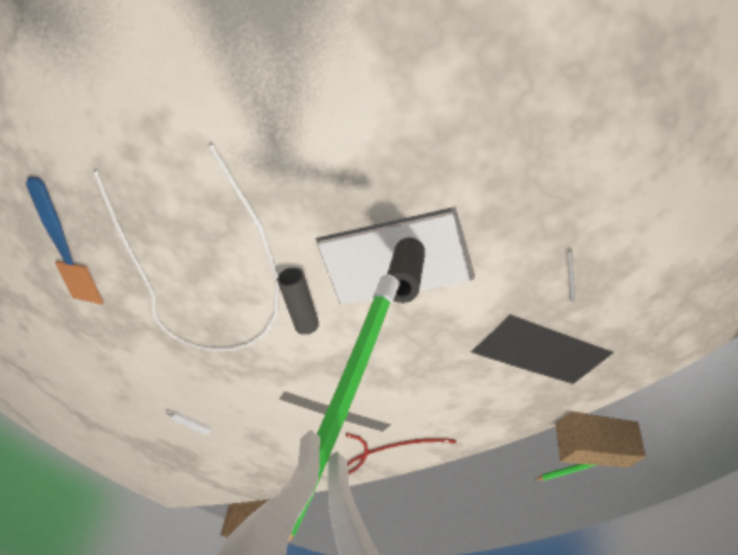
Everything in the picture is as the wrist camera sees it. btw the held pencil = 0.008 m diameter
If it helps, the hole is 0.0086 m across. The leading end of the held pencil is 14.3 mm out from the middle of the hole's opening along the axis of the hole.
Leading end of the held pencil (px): (389, 279)
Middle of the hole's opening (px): (401, 288)
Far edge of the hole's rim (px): (399, 296)
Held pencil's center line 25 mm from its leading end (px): (370, 329)
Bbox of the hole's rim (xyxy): [392, 280, 411, 296]
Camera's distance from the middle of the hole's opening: 21.1 cm
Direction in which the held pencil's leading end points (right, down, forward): [0.37, -0.64, 0.68]
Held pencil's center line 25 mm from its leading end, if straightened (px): (379, 313)
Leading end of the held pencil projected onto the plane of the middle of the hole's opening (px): (394, 263)
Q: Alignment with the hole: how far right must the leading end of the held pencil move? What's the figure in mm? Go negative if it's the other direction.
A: 6
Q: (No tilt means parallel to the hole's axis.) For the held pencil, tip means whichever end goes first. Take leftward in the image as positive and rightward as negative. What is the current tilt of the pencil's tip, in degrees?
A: -4°
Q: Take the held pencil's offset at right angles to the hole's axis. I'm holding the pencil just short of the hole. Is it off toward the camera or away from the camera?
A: It's off toward the camera.
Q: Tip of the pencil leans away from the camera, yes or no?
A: No
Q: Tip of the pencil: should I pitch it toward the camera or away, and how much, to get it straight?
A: Away, 22°
